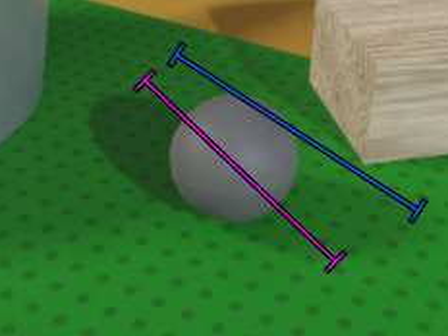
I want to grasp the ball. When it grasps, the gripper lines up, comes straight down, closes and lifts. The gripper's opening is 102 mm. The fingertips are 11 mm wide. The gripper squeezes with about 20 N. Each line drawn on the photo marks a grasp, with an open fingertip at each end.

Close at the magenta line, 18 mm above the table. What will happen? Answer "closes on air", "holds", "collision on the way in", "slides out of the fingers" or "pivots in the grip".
holds
